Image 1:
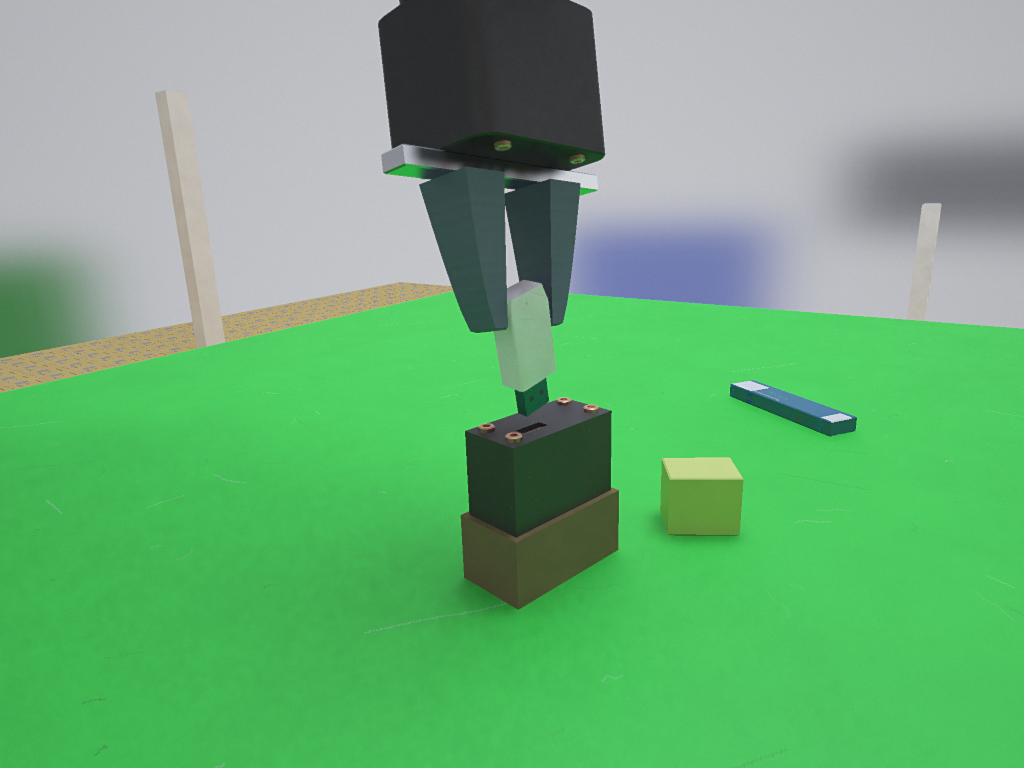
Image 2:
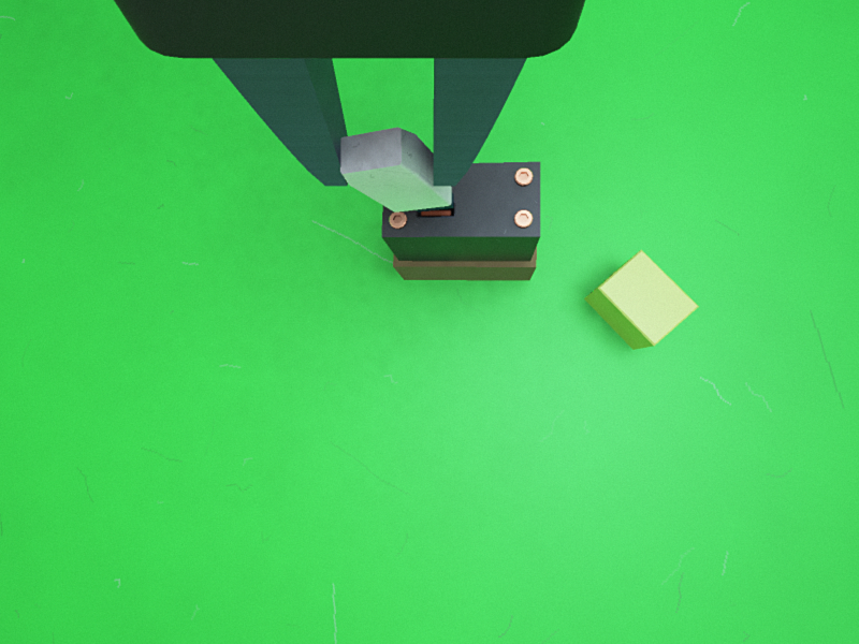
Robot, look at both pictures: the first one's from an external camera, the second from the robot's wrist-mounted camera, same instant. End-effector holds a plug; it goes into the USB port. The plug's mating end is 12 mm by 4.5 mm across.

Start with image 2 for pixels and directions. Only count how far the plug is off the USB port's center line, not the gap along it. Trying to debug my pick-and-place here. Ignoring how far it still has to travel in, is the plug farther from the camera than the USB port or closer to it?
Closer

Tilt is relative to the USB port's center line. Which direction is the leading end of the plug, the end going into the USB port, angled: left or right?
right
